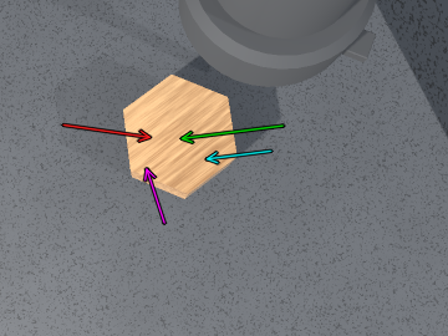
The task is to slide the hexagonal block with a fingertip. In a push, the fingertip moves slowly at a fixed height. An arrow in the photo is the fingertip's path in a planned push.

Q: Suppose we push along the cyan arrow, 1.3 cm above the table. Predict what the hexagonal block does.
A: It slides, and turns clockwise by about 15° (seen from above).
